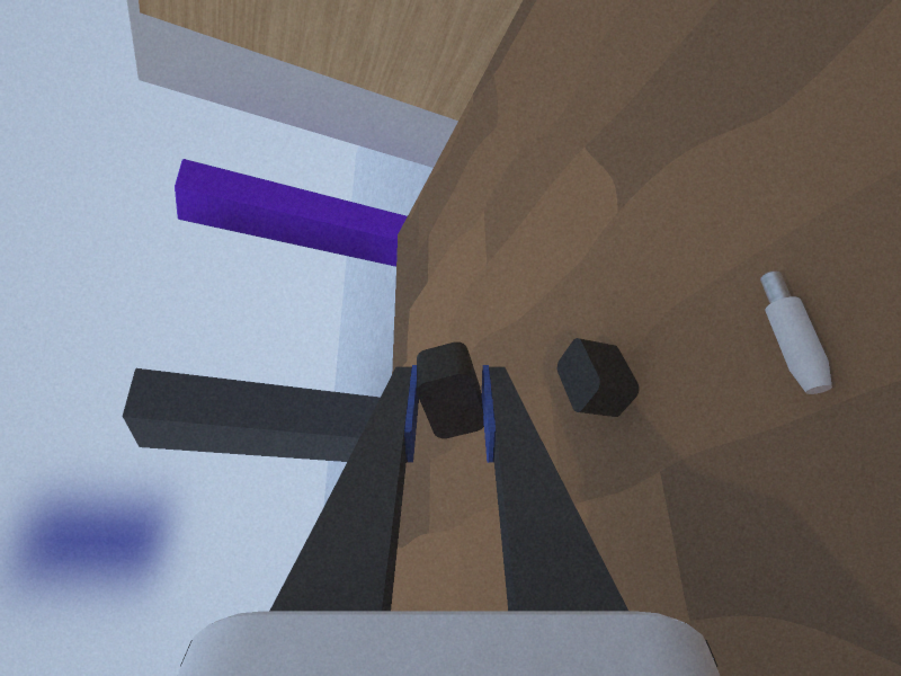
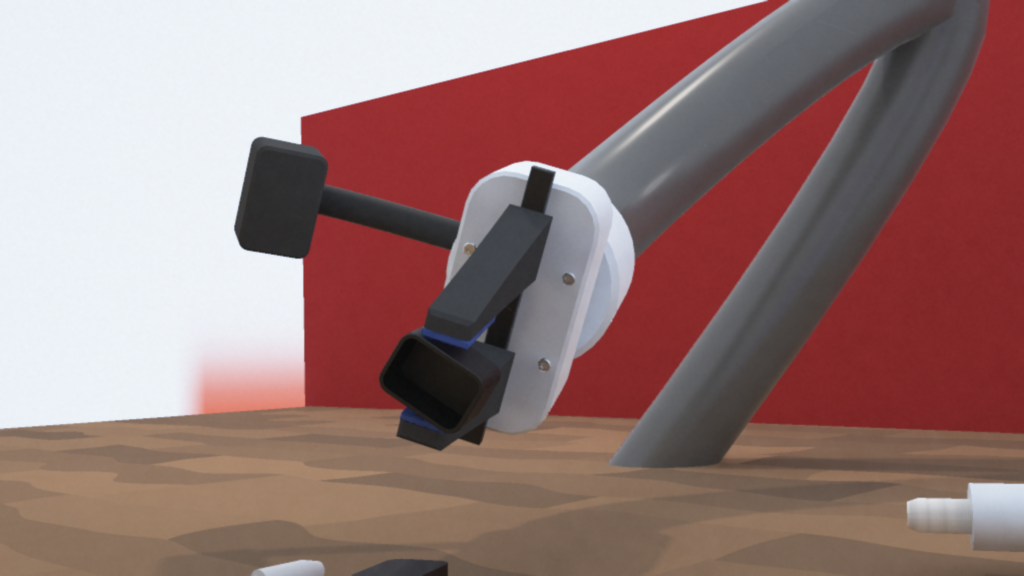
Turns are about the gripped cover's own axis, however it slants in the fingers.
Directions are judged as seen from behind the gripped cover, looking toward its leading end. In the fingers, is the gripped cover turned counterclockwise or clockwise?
counterclockwise

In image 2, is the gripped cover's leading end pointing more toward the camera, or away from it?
toward
